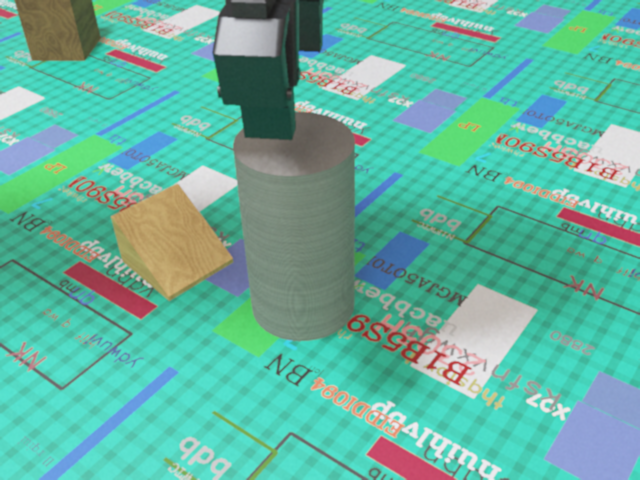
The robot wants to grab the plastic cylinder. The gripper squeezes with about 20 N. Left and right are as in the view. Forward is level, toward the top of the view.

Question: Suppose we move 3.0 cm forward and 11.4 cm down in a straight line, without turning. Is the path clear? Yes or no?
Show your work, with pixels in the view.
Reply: Path of the gripper's tip: (287, 86) to (301, 251)
Height above the table: 12.4 cm to 1.0 cm
After 2.8 cm, a finger hits the plastic cylinder at (288, 175).
Answer: No
